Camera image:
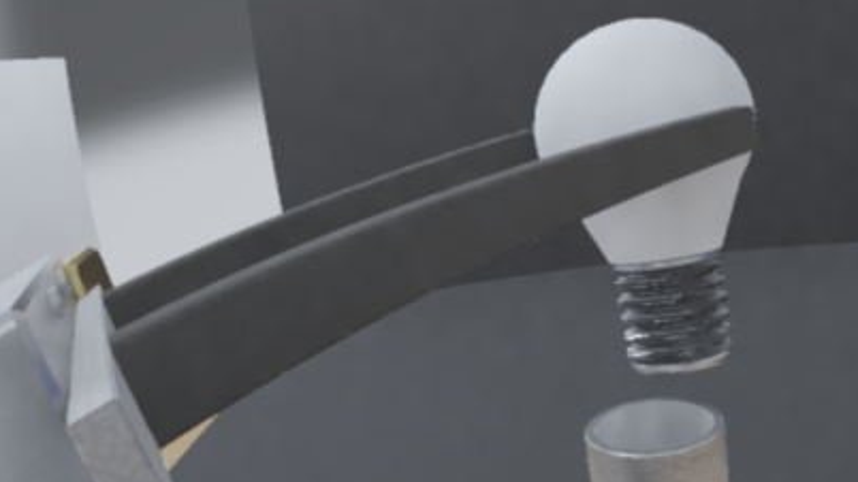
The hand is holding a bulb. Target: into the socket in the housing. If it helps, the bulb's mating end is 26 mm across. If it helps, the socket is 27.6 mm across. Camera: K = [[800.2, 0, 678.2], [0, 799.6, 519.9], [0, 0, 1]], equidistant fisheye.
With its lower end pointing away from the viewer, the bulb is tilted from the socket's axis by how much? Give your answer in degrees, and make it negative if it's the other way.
-5

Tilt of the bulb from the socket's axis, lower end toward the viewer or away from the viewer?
Toward

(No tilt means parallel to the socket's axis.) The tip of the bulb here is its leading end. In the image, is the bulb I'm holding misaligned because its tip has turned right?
Yes

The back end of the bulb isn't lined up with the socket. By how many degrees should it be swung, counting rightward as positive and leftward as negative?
+4°

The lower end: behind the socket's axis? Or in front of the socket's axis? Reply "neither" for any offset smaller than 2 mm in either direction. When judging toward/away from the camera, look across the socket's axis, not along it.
Behind
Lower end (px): (682, 359)
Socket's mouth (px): (654, 424)
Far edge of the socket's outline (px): (653, 401)
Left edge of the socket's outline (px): (594, 429)
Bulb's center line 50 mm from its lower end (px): (649, 150)
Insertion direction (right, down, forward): [0.08, 0.85, 0.51]
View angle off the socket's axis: 66°
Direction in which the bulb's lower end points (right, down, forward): [0.15, 0.89, 0.44]
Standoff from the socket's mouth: 11 mm
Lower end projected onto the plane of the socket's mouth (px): (685, 400)
